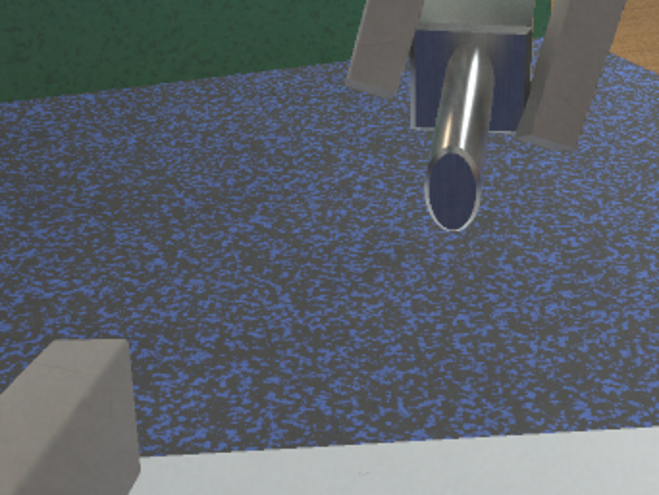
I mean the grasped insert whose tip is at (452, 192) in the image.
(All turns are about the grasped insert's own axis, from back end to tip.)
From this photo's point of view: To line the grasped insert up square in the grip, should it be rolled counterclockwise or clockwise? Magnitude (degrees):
clockwise, 18°
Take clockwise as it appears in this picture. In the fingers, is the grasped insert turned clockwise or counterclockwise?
counterclockwise
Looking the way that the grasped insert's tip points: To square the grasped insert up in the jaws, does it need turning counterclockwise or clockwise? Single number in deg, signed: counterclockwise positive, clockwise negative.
18
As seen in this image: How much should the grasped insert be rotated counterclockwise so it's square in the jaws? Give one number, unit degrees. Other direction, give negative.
-18
